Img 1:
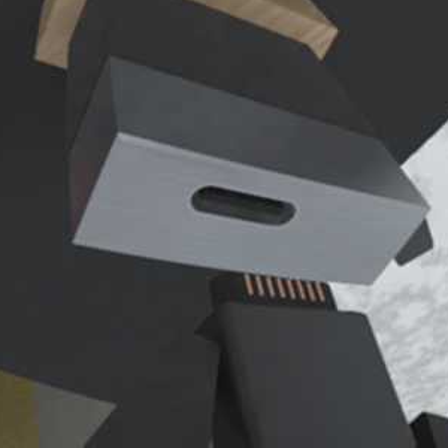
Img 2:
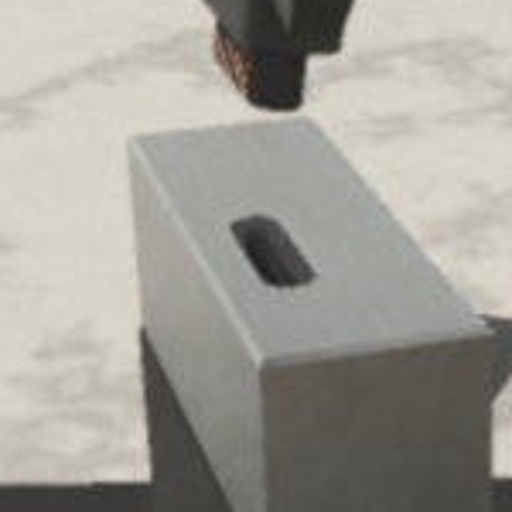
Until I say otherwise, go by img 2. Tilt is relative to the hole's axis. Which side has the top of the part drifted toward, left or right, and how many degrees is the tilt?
Right, 9°
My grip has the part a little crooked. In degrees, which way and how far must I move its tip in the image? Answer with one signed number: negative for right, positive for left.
-9°
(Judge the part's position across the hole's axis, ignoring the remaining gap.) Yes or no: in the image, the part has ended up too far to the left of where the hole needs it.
Yes
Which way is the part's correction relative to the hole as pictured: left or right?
Right
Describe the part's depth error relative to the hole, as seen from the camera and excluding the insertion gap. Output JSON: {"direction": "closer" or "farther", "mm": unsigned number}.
{"direction": "closer", "mm": 3}
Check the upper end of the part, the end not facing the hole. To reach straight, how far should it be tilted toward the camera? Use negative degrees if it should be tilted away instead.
2°
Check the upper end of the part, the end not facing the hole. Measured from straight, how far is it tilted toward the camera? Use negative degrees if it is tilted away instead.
-2°
